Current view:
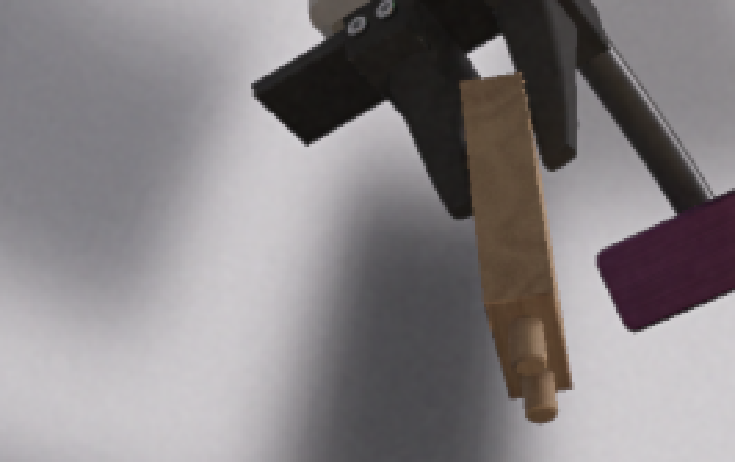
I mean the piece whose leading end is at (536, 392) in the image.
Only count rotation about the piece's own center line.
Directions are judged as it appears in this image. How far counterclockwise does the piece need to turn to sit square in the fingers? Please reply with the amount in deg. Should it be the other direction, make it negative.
22
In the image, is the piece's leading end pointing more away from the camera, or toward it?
toward
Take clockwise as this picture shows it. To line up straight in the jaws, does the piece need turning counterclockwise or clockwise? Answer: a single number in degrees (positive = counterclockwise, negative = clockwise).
22
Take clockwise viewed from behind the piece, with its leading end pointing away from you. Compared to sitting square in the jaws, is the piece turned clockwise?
no
